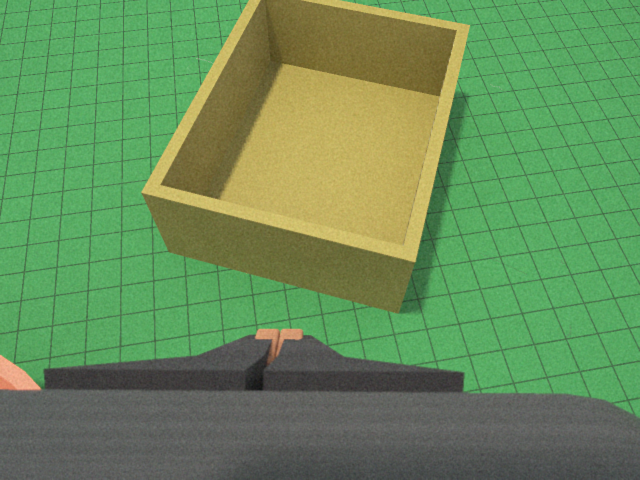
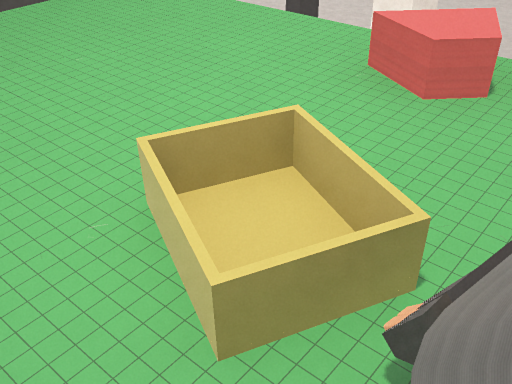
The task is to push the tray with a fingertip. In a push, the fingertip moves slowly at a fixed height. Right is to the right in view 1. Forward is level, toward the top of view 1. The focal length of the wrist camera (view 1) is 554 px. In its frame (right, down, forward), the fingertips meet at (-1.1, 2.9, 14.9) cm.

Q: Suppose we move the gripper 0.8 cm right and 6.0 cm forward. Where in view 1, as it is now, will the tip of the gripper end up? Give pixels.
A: (312, 169)

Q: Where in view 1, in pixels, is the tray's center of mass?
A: (322, 145)

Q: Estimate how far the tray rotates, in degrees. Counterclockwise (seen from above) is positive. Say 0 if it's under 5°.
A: 0
